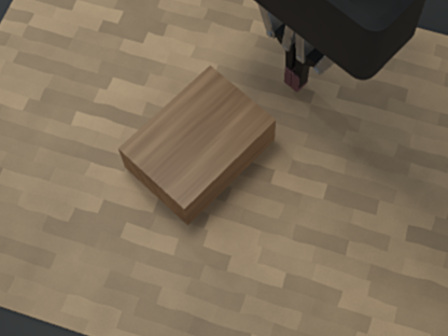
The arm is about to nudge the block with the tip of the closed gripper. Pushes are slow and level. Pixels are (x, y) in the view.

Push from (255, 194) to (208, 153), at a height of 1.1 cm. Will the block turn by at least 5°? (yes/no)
no
